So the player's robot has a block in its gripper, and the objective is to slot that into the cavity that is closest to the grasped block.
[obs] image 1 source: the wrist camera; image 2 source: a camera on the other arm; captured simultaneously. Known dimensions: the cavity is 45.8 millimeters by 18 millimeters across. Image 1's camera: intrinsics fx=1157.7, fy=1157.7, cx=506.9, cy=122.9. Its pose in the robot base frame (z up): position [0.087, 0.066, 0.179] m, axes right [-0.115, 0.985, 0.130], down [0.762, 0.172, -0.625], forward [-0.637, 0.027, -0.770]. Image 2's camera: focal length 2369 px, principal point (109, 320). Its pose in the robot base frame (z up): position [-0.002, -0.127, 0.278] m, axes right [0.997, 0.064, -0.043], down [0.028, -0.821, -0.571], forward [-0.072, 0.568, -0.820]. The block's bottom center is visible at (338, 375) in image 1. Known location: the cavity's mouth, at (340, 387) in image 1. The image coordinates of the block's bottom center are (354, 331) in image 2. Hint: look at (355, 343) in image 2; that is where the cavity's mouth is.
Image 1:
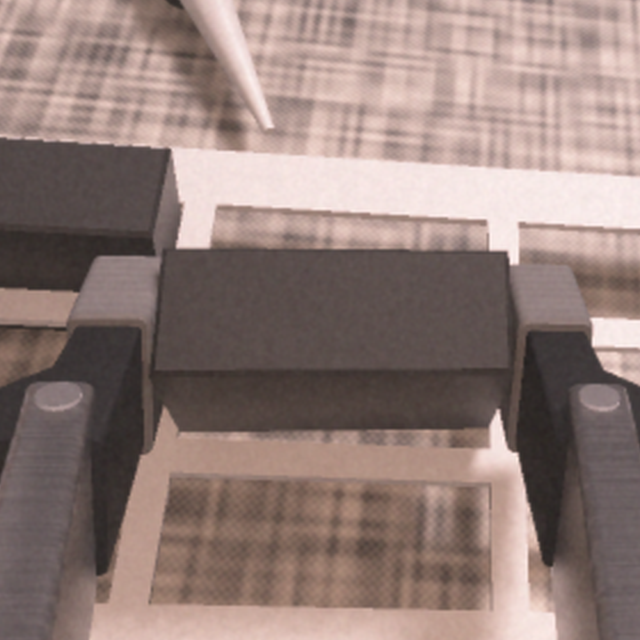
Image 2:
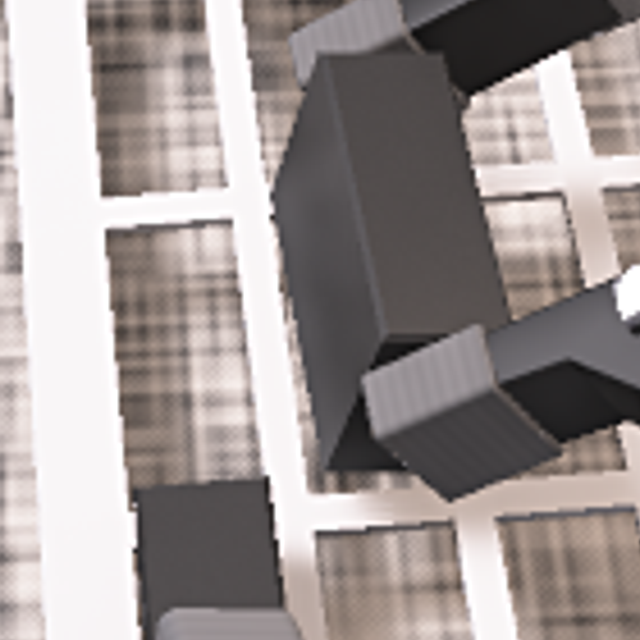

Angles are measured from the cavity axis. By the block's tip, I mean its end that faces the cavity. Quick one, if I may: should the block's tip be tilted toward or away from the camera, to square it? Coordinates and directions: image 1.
Toward

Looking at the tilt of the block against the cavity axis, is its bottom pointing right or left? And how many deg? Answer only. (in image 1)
right, 0.9°

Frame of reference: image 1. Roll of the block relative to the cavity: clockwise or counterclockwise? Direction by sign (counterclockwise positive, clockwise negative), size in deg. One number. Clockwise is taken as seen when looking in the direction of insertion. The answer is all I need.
2.7

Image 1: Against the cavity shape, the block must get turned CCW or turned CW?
CW
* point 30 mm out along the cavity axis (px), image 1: (344, 285)
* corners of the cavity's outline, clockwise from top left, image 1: (195, 327), (489, 341), (490, 449), (176, 437)
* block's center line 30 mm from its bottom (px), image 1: (337, 312)
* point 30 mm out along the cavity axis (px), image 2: (365, 207)
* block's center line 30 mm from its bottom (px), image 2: (413, 192)
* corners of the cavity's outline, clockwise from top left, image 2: (269, 214), (398, 203), (448, 484), (308, 496)
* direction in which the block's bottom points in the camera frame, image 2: [-0.16, 0.57, 0.81]
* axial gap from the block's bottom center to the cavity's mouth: 3.5 mm
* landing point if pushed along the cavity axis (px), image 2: (353, 346)
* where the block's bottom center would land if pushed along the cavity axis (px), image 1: (337, 385)

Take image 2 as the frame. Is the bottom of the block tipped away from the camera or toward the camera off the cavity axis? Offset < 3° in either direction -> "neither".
neither

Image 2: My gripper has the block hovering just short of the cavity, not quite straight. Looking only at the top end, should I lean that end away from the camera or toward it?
Toward the camera.
